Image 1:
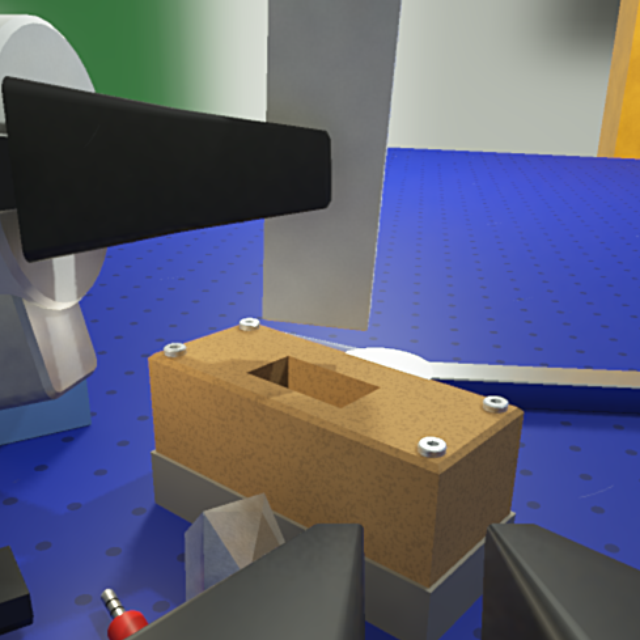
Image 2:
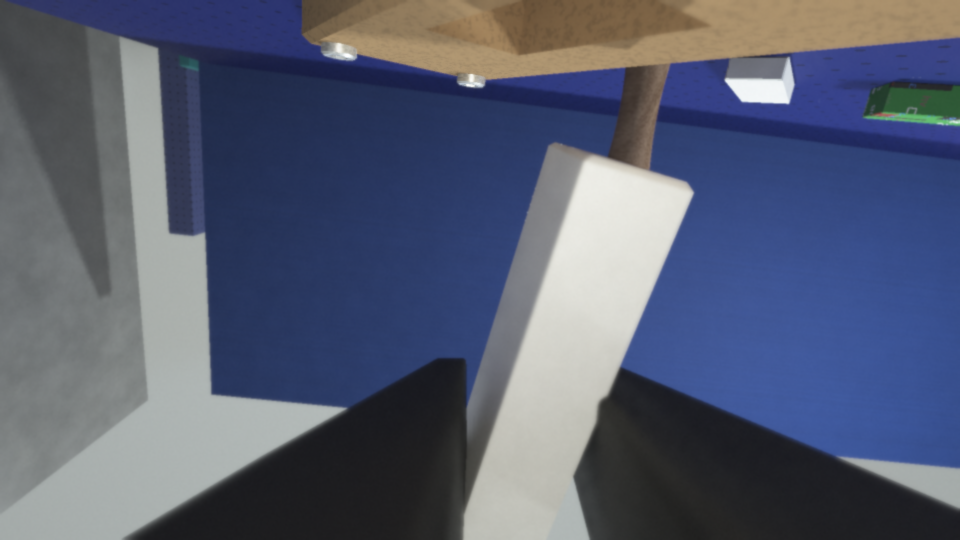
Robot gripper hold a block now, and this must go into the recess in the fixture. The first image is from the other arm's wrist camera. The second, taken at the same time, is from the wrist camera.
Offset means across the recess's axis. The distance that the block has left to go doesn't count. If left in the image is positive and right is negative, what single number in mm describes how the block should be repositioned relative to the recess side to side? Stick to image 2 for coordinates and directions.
+10.1 mm
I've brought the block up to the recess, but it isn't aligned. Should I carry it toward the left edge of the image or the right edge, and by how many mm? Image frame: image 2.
The left edge, 10.1 mm
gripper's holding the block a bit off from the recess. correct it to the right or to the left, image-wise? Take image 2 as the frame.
to the left
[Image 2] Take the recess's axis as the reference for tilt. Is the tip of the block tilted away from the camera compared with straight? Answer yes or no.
no
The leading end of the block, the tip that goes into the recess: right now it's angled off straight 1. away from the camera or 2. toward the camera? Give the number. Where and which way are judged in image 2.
2
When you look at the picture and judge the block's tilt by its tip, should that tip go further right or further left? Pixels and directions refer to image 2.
The tip should go further left.
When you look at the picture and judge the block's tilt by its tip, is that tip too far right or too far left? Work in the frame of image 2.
The tip is too far right.
